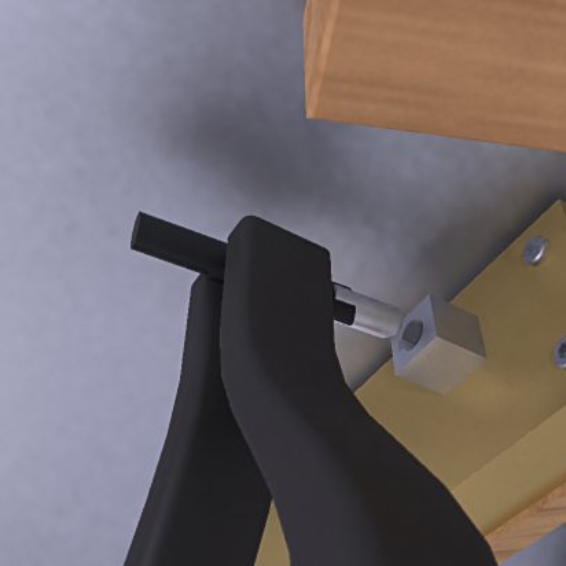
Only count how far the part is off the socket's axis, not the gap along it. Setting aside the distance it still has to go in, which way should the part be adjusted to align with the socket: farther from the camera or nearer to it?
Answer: Nearer
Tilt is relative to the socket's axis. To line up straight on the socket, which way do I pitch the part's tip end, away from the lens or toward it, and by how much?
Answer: Away from the lens, 3.6°
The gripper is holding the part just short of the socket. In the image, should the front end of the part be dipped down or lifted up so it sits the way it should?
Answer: down
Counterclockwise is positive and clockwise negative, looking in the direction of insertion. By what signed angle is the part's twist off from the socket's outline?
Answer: +8.4°
